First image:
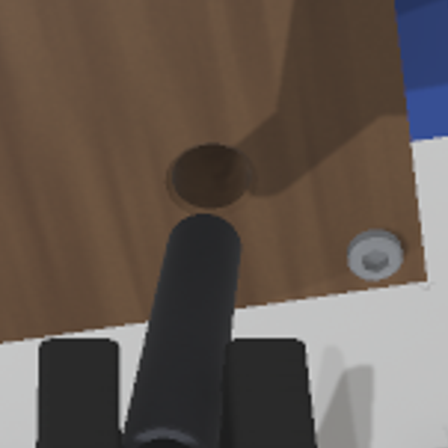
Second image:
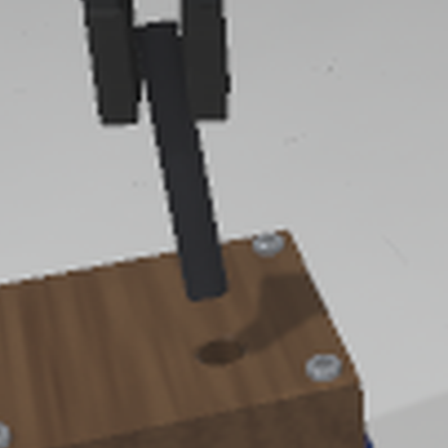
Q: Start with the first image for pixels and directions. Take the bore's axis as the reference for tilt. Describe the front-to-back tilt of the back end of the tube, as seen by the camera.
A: Leaning toward the camera
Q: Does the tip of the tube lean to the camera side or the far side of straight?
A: It leans to the far side, by 17°.
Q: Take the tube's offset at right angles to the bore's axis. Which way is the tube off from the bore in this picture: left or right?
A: left
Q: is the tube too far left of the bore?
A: yes
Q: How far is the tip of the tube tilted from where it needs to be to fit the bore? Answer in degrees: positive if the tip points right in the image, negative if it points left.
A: +4°
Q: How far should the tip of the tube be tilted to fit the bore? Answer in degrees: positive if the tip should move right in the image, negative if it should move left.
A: -4°
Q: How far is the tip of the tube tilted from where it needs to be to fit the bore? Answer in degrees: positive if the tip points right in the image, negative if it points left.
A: +4°
